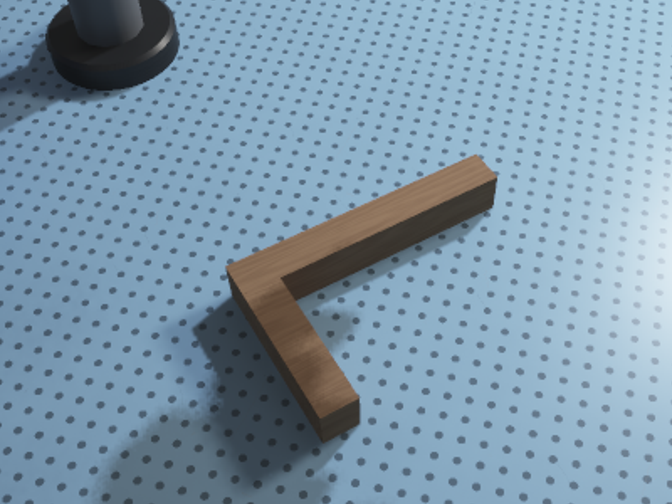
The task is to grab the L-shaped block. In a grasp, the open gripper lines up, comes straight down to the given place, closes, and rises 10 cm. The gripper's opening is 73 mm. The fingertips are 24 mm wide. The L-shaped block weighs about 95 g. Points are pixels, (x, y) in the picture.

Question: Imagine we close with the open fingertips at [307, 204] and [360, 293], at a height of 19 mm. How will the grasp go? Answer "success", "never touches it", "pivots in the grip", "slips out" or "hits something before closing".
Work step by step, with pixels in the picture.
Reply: Way in: clear.
The fingers overlap it by 8 mm from their tips.
Width at the pads: 23 mm
Once gripped, the pads press on it head-on.
Weight: about 95 g
Center of mass: [345, 274], 19 mm horizontally from the middle of where it's gripped
The pads can hold that.
Answer: success
